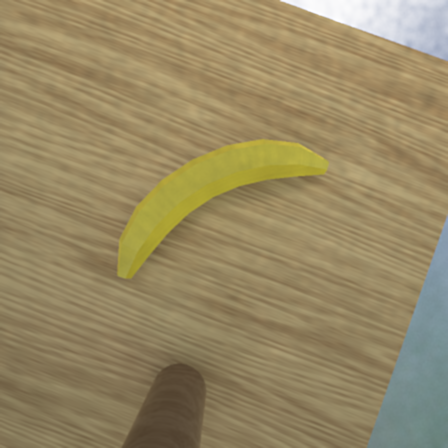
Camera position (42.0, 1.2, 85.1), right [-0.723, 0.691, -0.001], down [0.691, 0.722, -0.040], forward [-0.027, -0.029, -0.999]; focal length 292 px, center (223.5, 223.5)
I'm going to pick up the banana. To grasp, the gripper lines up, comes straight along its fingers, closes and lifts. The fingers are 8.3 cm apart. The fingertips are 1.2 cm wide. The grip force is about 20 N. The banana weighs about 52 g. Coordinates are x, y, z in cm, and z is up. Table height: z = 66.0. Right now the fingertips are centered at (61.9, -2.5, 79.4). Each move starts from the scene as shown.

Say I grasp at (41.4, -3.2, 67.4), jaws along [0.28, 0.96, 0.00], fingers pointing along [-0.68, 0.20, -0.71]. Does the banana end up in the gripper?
Yes.

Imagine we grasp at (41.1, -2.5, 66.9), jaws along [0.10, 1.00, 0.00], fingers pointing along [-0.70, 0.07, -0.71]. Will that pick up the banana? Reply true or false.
true
